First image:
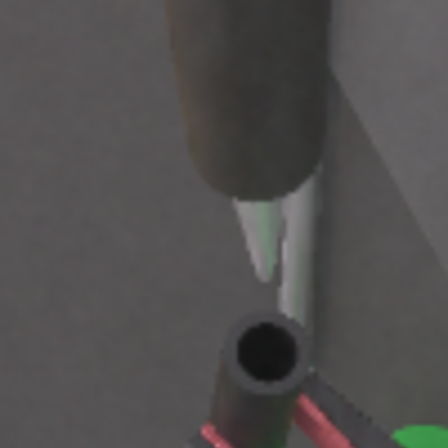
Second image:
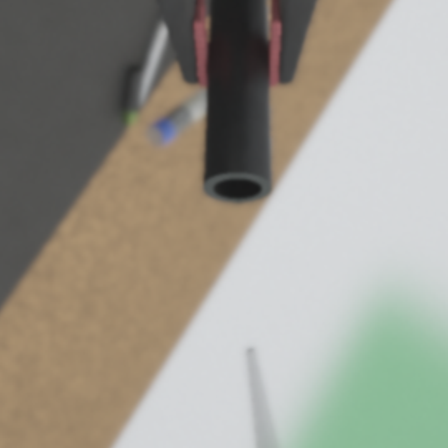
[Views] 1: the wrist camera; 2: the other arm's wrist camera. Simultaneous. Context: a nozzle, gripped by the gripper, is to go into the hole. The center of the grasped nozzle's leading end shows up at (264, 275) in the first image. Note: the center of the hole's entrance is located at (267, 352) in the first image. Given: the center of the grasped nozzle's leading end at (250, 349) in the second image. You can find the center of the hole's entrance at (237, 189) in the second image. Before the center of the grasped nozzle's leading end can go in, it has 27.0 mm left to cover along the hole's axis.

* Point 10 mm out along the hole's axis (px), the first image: (274, 325)
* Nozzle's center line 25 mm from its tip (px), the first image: (261, 218)
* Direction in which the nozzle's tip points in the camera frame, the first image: [0.02, 0.43, 0.90]
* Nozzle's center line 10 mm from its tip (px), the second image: (262, 417)
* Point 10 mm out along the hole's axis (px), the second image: (237, 242)
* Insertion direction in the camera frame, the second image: [0.00, -0.83, 0.56]
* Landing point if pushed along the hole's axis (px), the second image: (249, 193)
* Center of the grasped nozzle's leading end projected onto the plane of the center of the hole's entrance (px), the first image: (247, 352)

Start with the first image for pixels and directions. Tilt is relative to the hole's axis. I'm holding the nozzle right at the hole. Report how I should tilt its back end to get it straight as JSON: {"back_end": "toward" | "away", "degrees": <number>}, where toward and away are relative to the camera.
{"back_end": "away", "degrees": 9.4}

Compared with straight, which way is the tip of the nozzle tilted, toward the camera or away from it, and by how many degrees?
Away from the camera, 9.4°

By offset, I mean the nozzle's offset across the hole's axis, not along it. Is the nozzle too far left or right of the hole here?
left

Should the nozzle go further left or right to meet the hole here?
right

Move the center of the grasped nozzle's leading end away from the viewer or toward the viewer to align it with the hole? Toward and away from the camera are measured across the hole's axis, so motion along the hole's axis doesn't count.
Away

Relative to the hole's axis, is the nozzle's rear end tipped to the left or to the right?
Left

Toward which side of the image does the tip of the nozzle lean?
Right
